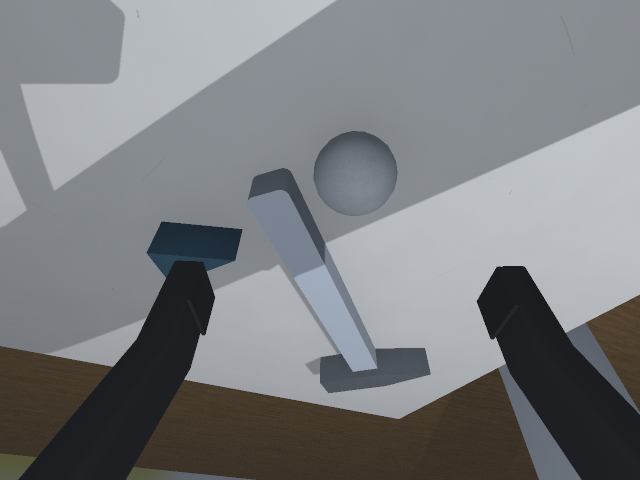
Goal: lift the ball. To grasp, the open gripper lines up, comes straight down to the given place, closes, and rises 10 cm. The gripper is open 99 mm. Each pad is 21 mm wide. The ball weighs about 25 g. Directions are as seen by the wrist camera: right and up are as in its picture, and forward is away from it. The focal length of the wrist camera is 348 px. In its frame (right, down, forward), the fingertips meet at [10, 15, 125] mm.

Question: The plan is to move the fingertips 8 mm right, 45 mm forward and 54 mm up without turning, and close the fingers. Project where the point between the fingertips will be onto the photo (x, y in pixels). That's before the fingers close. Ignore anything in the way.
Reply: [356, 161]

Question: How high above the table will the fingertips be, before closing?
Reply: 26 mm

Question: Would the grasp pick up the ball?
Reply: Yes.

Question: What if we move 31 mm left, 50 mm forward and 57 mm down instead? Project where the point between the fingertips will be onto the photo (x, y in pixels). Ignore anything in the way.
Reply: [279, 383]

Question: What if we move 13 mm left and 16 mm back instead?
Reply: [309, 288]

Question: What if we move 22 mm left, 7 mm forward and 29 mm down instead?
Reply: [288, 356]

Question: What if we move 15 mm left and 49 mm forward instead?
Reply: [309, 270]
